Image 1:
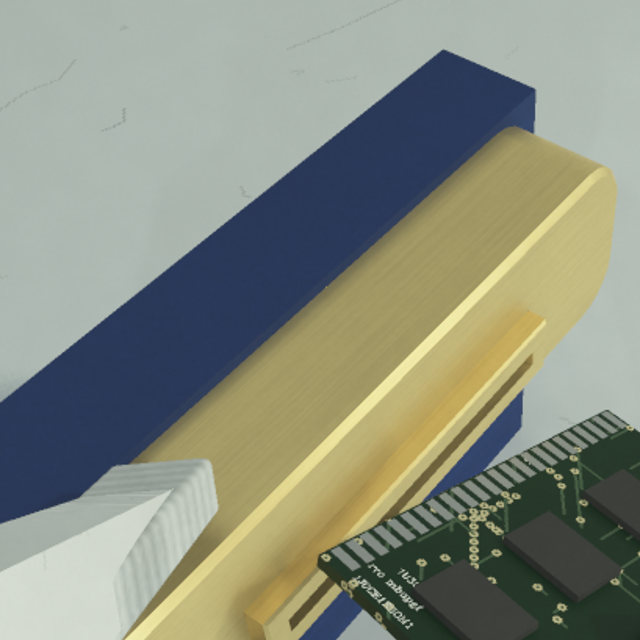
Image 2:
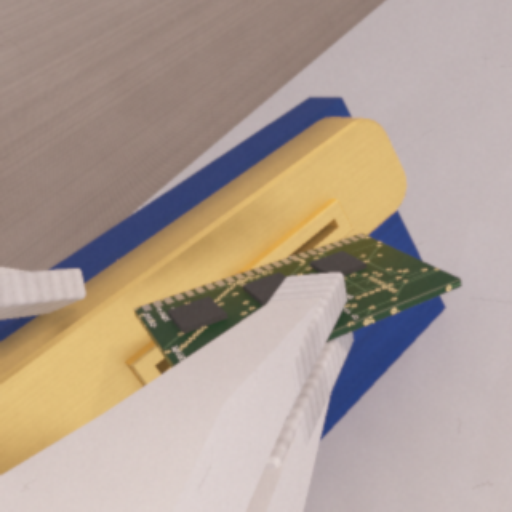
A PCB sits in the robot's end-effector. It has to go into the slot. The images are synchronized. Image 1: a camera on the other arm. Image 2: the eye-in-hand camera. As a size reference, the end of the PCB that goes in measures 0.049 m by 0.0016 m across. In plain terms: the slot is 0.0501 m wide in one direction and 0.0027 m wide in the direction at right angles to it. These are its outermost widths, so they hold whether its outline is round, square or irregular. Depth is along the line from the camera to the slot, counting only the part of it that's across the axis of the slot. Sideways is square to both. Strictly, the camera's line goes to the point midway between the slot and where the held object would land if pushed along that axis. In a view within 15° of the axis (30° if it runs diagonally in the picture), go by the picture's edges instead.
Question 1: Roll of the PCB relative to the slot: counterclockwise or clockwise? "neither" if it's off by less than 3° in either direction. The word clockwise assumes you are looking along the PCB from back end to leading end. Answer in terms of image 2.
clockwise
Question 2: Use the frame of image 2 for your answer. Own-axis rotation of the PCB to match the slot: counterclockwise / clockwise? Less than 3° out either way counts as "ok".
counterclockwise
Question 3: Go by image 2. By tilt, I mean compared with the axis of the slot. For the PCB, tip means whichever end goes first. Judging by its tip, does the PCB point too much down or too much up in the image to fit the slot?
up
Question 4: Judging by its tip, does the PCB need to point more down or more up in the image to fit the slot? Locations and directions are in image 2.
down
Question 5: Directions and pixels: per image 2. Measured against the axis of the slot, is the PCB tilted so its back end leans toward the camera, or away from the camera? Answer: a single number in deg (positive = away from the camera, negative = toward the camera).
-7
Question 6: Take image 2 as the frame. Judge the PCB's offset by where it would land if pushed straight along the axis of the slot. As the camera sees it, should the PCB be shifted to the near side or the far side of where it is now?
the far side
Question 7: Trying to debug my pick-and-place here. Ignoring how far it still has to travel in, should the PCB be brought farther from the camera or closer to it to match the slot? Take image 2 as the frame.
Farther
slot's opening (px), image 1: (422, 480)
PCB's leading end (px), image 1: (477, 477)
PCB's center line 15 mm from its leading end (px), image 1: (570, 552)
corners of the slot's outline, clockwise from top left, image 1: (533, 351), (532, 364), (291, 631), (288, 620)
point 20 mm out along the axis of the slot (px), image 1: (555, 558)
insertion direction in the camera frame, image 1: [-0.83, -0.44, 0.35]
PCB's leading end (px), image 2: (258, 270)
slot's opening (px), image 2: (255, 289)
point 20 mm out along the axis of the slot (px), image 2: (304, 306)
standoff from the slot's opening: 8.6 mm
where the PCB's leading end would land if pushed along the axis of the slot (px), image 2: (238, 264)
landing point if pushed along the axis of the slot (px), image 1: (418, 444)
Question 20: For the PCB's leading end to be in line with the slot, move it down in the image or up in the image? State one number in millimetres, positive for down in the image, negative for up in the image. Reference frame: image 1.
3.6
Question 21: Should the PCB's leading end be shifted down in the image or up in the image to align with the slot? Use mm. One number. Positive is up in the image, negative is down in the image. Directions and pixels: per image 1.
-3.6
